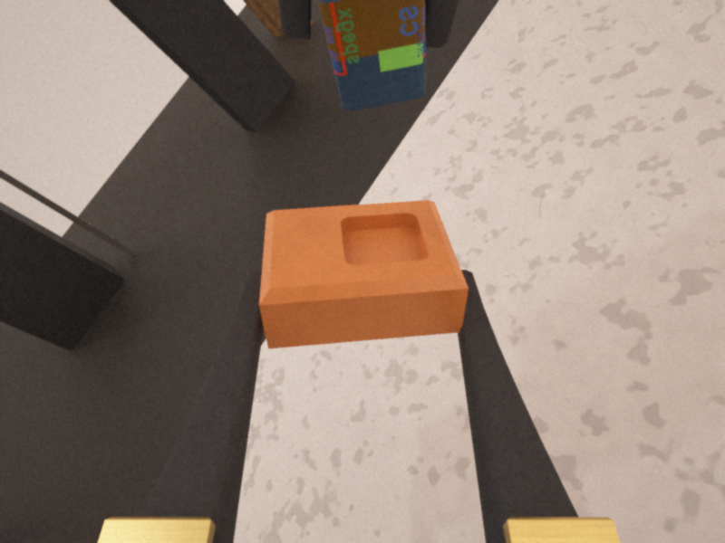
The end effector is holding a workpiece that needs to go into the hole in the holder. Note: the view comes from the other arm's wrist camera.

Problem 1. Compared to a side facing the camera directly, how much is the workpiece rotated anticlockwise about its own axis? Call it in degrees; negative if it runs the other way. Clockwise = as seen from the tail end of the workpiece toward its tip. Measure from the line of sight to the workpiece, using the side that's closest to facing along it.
3.0
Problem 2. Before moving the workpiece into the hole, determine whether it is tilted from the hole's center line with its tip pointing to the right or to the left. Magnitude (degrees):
5.5° right
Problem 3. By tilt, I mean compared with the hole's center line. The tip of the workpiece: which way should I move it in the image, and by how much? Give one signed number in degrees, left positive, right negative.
5.5°
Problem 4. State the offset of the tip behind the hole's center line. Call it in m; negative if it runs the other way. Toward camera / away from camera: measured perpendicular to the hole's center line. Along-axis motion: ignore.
0.0121
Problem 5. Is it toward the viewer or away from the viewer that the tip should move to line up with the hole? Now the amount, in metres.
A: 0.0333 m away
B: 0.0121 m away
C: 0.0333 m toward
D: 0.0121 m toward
D
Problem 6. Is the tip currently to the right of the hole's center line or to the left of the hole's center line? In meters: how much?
0.0012 m left
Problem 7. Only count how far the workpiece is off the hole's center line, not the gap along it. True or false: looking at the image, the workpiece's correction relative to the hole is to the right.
True
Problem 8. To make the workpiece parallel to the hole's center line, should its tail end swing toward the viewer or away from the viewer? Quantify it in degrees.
25.8° away
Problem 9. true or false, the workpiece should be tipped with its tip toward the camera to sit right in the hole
true
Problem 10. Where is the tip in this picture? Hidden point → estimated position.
(379, 76)
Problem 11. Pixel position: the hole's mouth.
(382, 237)
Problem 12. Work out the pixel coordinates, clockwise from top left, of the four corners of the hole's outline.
(339, 217), (415, 212), (430, 259), (345, 266)
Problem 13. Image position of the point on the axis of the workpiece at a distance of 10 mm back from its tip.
(374, 36)
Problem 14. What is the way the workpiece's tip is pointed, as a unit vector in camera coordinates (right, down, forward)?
[0.12, 0.40, 0.91]
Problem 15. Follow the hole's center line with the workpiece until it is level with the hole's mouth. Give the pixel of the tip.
(378, 208)
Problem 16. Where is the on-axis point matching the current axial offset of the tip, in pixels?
(384, 98)
